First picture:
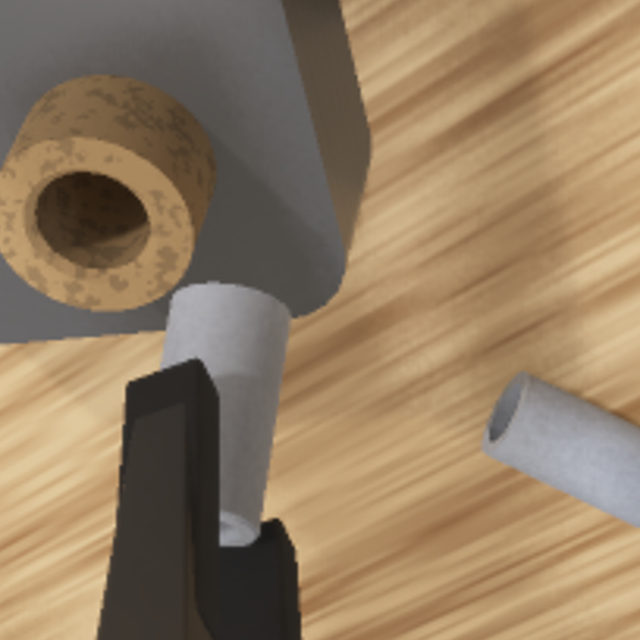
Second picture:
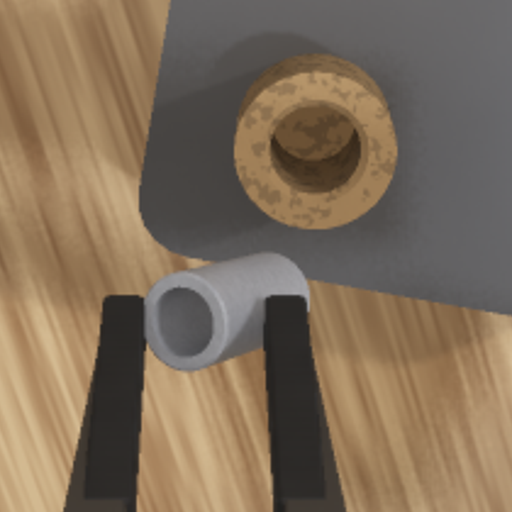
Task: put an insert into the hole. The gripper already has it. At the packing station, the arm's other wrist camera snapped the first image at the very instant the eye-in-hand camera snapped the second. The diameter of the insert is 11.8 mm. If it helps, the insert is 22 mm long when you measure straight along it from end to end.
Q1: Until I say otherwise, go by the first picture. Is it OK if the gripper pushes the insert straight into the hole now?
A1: Not yet. Tilt the insert's rear end 9° to the left and 27° toward the viewer, pivoting on its tip. Move the insert 16.1 mm to the left and 6.1 mm away from the viewer. Then guide it straight in.
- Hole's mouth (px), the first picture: (90, 227)
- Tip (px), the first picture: (231, 309)
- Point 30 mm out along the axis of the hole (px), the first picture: (13, 410)
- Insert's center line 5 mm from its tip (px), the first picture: (223, 356)
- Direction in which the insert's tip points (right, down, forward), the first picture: [0.15, -0.90, 0.42]
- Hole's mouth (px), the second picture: (315, 151)
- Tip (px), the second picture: (268, 297)
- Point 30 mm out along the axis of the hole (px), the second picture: (319, 218)
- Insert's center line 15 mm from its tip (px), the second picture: (213, 313)
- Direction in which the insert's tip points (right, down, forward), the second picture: [0.48, -0.06, 0.87]
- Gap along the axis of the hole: 12.7 mm
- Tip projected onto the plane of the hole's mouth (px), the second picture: (270, 265)
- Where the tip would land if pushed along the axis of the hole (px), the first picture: (253, 235)

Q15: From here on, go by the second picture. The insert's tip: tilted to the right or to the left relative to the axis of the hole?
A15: Right

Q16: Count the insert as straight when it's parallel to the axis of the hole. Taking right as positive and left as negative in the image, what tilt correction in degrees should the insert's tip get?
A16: -26°
